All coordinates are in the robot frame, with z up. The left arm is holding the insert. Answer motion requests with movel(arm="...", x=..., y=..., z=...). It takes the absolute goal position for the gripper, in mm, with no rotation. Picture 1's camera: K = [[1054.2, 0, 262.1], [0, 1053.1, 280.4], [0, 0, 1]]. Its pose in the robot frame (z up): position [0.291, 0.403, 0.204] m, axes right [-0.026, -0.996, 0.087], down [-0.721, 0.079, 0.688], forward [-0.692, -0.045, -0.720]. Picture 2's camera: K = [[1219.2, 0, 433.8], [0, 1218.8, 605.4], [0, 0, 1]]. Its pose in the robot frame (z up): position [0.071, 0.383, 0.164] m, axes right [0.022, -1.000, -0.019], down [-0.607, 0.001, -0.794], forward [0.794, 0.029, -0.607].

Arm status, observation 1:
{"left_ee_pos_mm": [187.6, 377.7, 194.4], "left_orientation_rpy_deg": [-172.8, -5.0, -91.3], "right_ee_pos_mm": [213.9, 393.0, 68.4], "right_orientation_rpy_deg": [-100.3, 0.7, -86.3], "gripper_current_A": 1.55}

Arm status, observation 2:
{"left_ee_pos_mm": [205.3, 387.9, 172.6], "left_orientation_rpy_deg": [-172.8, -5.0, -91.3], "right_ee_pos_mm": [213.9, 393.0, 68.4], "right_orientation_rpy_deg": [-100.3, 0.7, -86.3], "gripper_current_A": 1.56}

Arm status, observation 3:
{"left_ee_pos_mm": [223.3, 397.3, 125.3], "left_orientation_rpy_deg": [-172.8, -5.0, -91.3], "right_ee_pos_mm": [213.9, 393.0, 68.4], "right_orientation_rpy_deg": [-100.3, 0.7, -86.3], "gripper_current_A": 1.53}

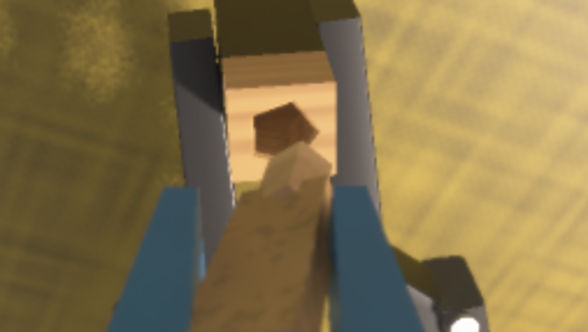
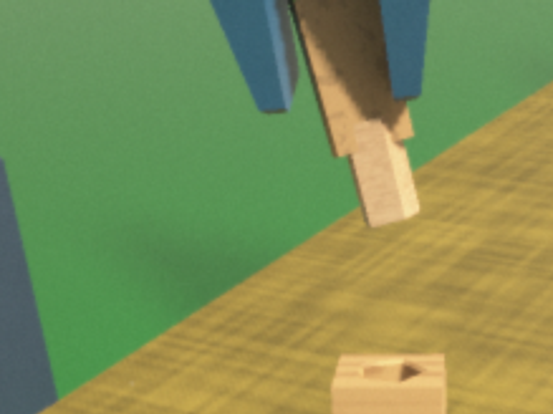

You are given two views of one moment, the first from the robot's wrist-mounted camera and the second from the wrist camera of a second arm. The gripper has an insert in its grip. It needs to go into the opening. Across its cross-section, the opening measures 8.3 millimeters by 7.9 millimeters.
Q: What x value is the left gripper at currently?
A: 223.3 mm
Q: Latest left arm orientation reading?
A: [-172.8, -5.0, -91.3]
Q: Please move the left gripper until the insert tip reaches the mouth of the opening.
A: movel(arm="left", x=216.3, y=397.8, z=108.6)
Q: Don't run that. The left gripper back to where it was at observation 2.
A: movel(arm="left", x=205.3, y=387.9, z=172.6)
